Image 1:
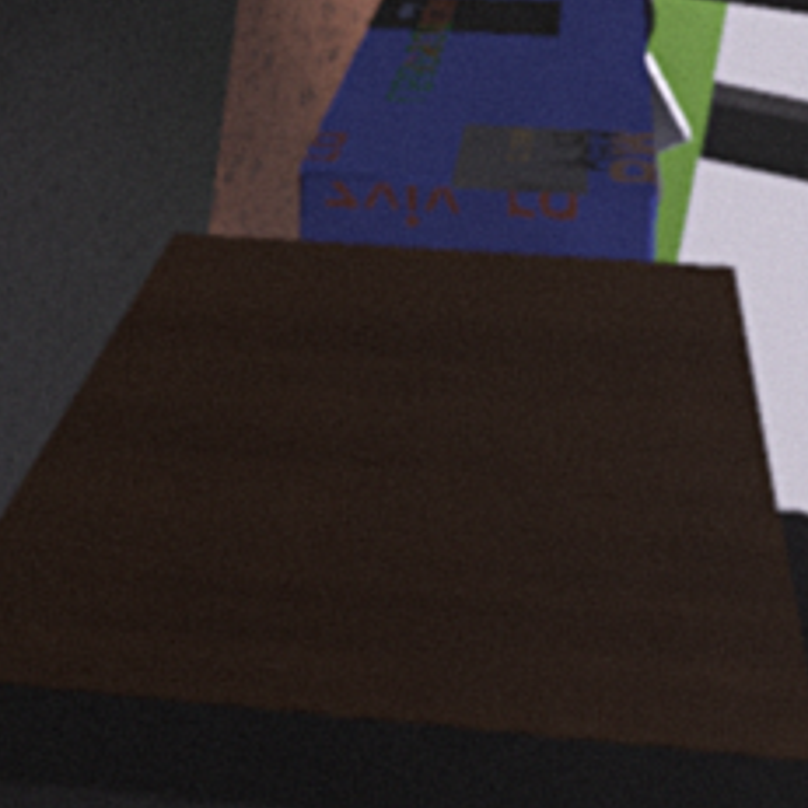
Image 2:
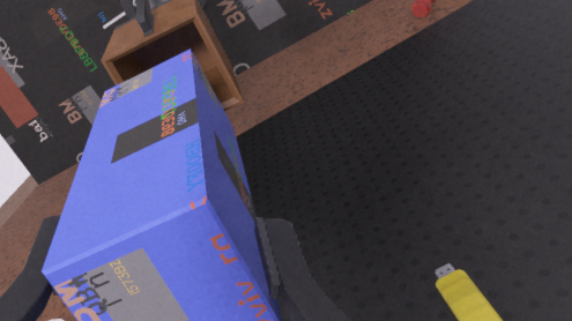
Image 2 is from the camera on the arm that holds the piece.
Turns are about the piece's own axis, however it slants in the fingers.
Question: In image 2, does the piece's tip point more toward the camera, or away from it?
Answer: Away
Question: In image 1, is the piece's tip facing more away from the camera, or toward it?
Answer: Toward
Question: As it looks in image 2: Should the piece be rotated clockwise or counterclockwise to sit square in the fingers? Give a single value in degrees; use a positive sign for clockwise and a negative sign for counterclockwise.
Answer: +28.8
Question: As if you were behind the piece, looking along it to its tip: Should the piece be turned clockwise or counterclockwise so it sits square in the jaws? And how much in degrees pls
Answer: Clockwise, 28.8 degrees
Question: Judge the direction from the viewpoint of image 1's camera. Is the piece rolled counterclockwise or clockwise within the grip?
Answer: Clockwise
